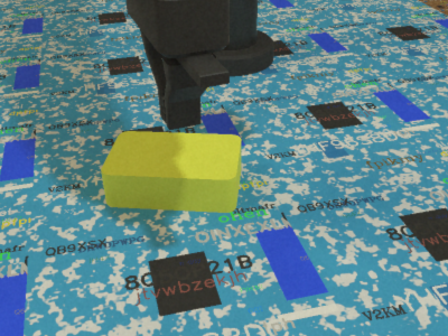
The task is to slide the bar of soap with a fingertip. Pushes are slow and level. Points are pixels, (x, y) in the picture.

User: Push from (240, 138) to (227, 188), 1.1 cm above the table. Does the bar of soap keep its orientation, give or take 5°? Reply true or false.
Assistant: false
